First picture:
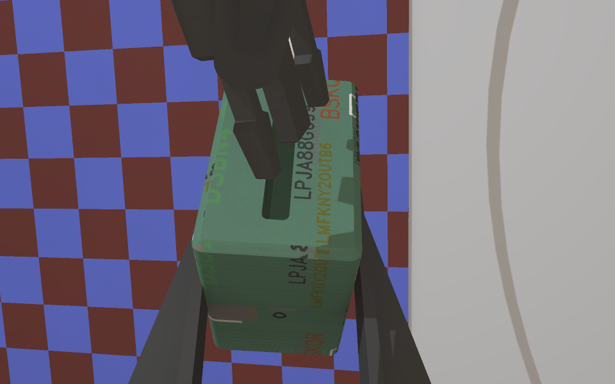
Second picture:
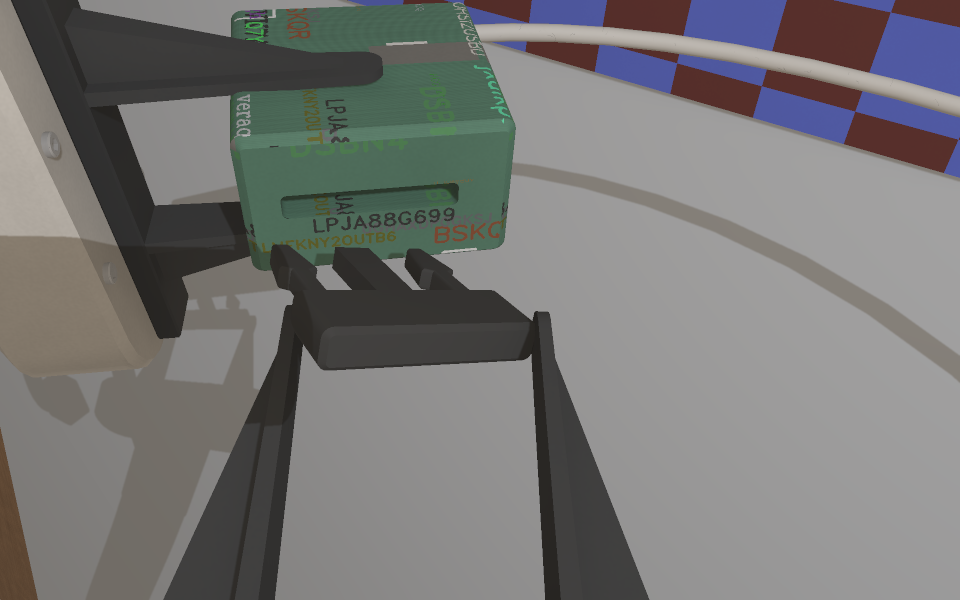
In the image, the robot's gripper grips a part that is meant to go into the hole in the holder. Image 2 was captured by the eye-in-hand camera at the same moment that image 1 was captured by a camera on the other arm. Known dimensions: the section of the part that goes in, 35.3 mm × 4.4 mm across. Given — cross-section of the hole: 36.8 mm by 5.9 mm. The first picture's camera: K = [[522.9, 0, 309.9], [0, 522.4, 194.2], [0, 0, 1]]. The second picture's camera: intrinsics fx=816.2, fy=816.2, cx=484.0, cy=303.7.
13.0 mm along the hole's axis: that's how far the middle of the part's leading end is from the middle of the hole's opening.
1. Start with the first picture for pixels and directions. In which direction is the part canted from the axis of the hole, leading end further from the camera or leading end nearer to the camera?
Nearer
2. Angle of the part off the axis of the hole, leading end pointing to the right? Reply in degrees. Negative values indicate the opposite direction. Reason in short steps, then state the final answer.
Leading end at (296, 135)
10 mm back along its center line: (283, 90)
If it were straight, that would be at (297, 98)
The difference has a component of 14.7 px to the left
At about 5.18 px/mm, that's 14.7 / 5.18 = 2.8 mm
Its rear end leans asin(2.8 / 10) = 16° that way, so its leading end points to the right
Answer: 16
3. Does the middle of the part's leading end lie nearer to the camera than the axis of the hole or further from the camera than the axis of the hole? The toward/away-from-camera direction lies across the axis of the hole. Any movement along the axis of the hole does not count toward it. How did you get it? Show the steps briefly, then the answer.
The first picture: leading end at (296, 135), hole at (281, 155)
The second picture: leading end at (349, 256), hole at (371, 200)
Let g be the gap along the axis, d the offset away from the first picture's camera, and s the offset to the right in the first picture
s ≈ 3.1 mm
In the first picture it looks 4.2 mm out along the axis: 0.68 g + 0.74 d - 0.01 s = 4.2
In the second picture it looks -6.3 mm across the axis (right is positive): 1.0 d - 0.06 s = -6.3
Solving: g = 12.9 mm, d = -6.1 mm
Answer: Nearer
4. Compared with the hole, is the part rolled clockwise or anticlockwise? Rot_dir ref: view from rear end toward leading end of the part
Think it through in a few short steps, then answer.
Across its leading end, its midline runs from (286, 135) to (305, 134)
Matched to the hole, that would run from (285, 137) to (306, 133)
So it's rolled about 17° clockwise
Answer: Clockwise
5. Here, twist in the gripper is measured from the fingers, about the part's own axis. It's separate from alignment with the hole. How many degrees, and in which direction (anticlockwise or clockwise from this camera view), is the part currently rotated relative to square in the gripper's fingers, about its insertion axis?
10°, clockwise
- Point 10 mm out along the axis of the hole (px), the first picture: (281, 124)
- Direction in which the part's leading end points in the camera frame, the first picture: [0.24, 0.81, 0.54]
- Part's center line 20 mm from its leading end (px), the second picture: (388, 297)
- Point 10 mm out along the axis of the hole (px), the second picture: (377, 231)
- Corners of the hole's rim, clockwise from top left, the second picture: (279, 196), (459, 182), (458, 204), (282, 219)
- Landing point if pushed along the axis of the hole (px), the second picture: (343, 215)
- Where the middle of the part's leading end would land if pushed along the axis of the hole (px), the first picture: (294, 175)
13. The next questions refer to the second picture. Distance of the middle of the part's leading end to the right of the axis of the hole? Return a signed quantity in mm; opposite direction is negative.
-6.2
